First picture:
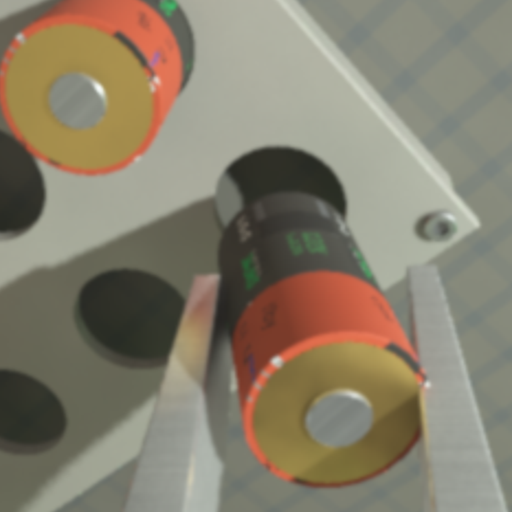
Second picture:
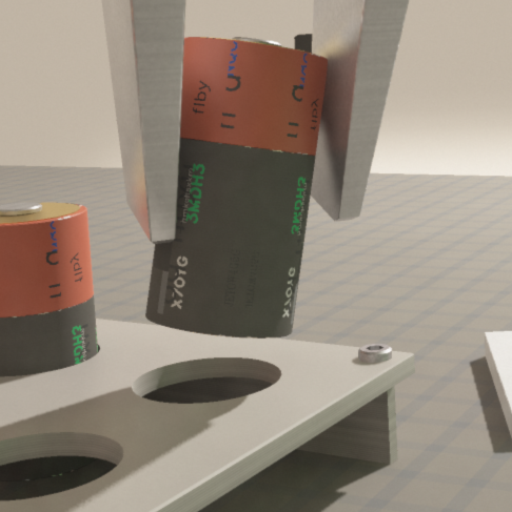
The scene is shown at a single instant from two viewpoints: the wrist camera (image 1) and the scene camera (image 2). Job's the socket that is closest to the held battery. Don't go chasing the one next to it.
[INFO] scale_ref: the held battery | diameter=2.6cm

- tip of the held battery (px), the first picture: (285, 254)
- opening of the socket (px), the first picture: (279, 208)
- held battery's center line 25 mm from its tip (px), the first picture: (307, 321)
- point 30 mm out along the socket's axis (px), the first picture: (266, 288)
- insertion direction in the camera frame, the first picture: [0.12, -0.48, 0.87]
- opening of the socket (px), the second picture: (207, 379)
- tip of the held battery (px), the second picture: (219, 325)
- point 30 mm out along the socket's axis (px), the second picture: (196, 217)
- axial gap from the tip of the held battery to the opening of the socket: 10.8 mm
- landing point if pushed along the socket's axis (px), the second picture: (222, 384)
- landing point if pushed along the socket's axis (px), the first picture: (288, 227)
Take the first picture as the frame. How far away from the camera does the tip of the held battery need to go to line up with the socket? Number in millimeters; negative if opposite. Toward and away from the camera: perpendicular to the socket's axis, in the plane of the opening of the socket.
-4.1
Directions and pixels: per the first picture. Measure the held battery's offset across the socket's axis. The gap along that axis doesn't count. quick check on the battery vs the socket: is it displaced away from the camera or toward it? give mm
away from the camera, 4.1 mm
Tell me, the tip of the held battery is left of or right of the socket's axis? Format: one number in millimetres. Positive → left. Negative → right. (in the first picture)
-2.4
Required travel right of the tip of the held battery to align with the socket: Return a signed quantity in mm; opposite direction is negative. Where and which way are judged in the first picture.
-2.4
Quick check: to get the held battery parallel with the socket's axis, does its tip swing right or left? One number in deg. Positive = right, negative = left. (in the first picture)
+11
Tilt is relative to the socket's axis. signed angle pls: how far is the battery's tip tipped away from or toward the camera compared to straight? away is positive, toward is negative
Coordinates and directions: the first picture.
+5°
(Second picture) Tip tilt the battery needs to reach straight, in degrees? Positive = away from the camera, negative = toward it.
+6°
